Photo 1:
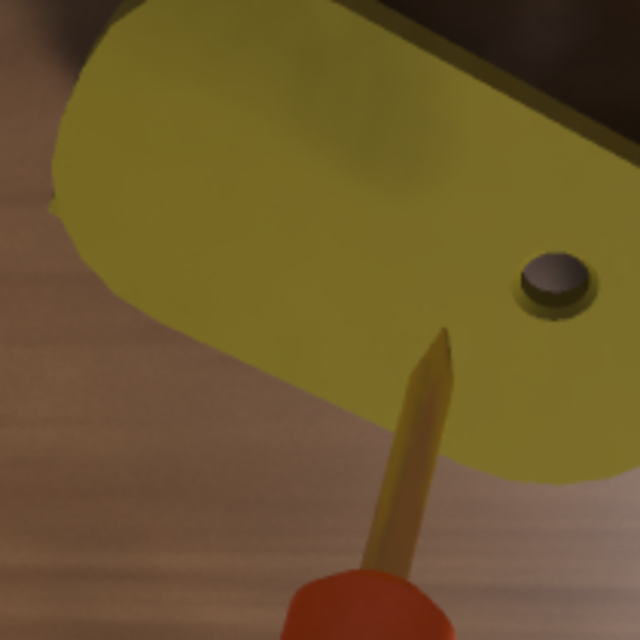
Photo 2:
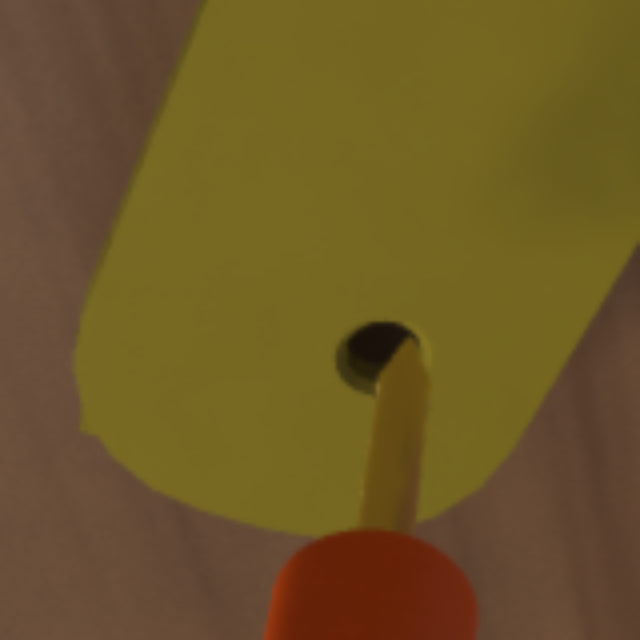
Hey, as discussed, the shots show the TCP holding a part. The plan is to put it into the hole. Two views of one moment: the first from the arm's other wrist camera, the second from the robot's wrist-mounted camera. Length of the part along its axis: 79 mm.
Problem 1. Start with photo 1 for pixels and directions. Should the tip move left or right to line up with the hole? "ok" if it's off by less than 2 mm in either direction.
right
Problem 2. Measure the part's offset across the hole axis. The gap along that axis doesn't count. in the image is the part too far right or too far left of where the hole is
too far left
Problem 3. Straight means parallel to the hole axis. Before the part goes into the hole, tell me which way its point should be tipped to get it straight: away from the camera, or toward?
Away
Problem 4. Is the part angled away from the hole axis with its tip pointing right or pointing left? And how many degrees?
right, 5°
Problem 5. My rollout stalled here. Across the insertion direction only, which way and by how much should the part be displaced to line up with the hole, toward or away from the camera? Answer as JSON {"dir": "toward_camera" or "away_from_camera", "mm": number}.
{"dir": "away_from_camera", "mm": 2.2}
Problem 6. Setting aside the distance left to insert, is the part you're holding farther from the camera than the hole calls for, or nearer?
Nearer
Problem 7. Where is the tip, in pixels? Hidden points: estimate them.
(444, 330)
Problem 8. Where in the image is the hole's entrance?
(554, 286)
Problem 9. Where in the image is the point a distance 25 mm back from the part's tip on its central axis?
(382, 583)
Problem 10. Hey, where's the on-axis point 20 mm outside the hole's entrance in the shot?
(541, 455)
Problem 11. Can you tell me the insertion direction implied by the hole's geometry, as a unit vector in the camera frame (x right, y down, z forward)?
[0.15, -0.80, 0.58]
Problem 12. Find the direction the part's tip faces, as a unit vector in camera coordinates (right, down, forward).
[0.24, -0.85, 0.47]
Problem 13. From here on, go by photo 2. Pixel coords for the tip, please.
(410, 340)
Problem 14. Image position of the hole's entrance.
(383, 358)
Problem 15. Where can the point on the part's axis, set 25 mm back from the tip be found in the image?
(379, 569)
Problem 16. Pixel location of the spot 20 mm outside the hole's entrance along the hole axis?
(393, 541)
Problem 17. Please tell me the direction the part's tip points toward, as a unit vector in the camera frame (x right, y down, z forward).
[0.11, -0.65, 0.75]
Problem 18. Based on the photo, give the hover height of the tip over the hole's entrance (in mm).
9.1 mm
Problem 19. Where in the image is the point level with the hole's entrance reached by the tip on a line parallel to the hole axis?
(405, 262)
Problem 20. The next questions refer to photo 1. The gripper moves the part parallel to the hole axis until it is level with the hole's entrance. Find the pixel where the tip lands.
(454, 257)
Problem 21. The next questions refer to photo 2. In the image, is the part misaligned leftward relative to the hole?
No
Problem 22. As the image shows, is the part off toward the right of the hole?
Yes
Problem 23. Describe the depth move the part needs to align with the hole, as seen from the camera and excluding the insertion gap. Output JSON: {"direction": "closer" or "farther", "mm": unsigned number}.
{"direction": "farther", "mm": 8.6}
